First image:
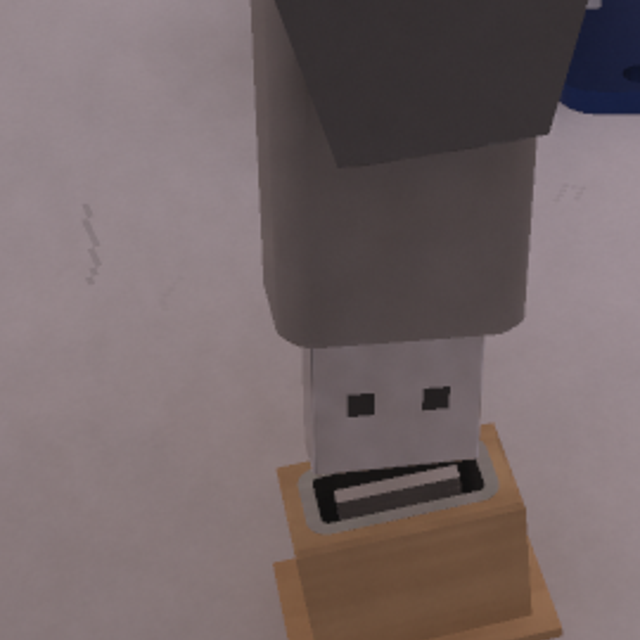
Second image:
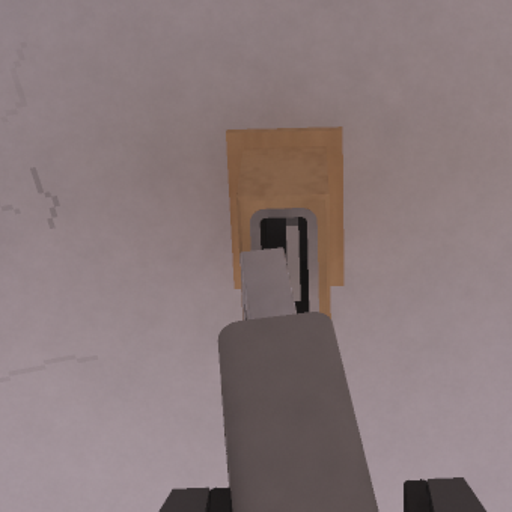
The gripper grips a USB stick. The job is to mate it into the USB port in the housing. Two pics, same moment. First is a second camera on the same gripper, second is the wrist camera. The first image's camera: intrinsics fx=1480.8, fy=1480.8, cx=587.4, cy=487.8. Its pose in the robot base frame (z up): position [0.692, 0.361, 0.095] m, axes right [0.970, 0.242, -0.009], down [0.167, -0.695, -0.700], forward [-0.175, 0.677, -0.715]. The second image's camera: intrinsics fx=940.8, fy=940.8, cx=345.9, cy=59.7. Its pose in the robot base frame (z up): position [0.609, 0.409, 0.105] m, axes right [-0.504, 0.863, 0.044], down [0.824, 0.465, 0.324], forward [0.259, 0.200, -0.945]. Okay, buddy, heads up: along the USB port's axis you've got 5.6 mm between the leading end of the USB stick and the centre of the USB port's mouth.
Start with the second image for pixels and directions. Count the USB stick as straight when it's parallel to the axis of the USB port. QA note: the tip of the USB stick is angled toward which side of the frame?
Left
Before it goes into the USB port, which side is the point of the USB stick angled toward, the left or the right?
It's angled toward the left.
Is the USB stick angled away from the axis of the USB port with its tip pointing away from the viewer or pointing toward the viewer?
Toward
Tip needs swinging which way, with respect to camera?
Away from the camera.
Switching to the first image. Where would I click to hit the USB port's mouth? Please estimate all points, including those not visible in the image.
[398, 484]
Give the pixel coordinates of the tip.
[391, 451]
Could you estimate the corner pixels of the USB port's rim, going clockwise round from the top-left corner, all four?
[311, 479], [470, 445], [486, 489], [322, 525]
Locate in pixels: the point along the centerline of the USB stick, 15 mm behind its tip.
[393, 266]
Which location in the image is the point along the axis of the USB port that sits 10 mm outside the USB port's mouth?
[384, 386]
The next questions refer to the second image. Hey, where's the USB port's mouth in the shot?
[285, 268]
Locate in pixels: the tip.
[263, 294]
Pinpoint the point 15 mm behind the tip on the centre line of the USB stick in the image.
[281, 404]
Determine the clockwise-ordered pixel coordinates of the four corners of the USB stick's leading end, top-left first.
[239, 250], [283, 245], [286, 335], [244, 340]
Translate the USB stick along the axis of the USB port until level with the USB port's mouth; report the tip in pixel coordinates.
[265, 265]
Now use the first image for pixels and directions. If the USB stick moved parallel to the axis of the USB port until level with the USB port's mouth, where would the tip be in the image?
[399, 504]
